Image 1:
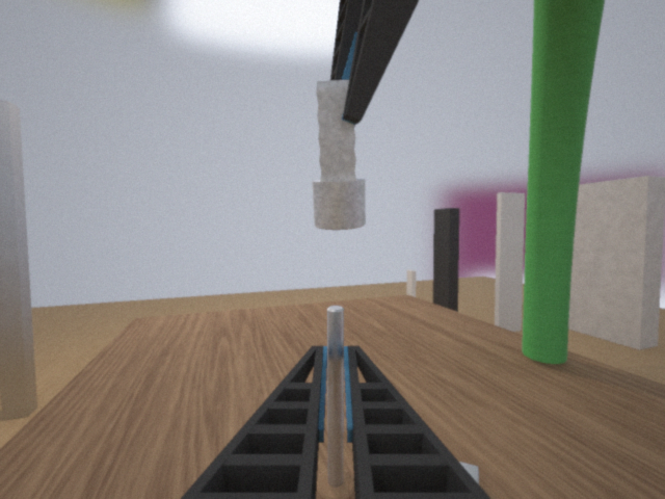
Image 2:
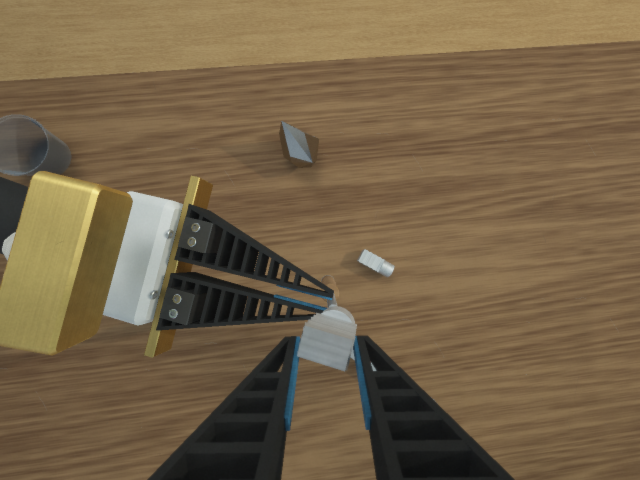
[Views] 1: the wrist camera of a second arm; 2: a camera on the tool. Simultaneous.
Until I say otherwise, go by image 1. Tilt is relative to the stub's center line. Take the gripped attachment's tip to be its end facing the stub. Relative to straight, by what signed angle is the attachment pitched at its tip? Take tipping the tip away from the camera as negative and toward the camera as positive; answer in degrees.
-8.6°

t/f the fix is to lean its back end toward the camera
false

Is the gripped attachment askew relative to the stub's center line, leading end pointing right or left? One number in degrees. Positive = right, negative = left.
+1.9

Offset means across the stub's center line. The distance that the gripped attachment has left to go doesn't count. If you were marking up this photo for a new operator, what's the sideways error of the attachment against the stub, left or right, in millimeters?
Right, 1 mm

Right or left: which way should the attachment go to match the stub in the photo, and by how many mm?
Left, 1 mm

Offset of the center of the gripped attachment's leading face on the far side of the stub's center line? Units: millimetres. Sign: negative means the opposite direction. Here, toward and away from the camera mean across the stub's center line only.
+1

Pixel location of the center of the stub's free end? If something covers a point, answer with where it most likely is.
[335, 307]

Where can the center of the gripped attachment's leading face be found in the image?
[339, 224]

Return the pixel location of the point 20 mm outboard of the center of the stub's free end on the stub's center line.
[335, 243]

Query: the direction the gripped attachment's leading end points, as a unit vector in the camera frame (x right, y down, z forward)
[0.03, 0.97, 0.26]

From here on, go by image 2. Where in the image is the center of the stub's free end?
[333, 309]

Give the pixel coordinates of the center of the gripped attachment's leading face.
[336, 325]

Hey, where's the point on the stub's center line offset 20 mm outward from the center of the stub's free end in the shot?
[335, 318]

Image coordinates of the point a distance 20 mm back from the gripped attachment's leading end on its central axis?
[331, 335]

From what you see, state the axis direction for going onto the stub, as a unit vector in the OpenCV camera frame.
[0.00, 0.05, 1.00]

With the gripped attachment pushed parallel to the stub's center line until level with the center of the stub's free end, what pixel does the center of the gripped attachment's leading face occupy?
[334, 312]

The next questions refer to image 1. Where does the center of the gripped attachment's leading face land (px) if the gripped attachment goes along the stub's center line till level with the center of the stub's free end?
[339, 306]

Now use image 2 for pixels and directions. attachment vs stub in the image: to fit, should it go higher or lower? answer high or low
high

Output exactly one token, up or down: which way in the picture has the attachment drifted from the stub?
down
